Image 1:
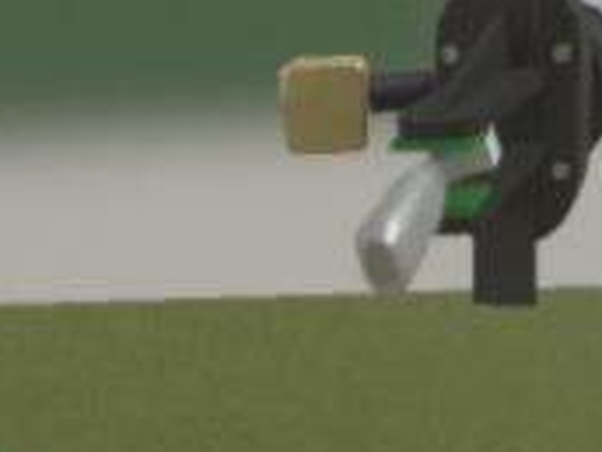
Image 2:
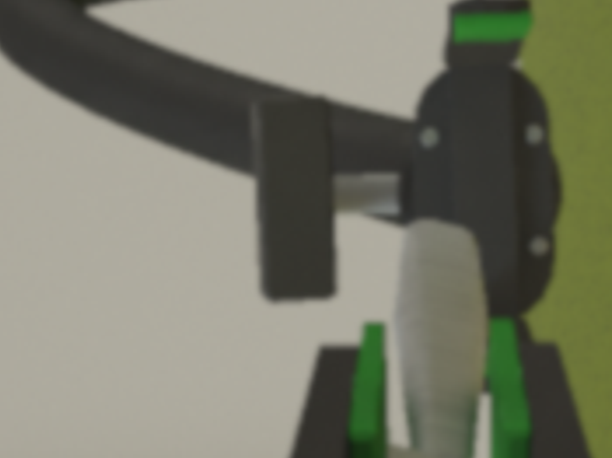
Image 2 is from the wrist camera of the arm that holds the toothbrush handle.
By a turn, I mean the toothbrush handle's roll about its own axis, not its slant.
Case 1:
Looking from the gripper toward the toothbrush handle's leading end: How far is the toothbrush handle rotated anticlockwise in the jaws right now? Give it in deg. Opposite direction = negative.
-16
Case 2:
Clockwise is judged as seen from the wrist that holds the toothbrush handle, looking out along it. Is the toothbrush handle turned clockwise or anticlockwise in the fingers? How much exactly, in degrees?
16 deg clockwise
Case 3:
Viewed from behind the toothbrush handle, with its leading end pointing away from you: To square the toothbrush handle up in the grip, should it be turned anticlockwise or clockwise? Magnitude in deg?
16 deg anticlockwise
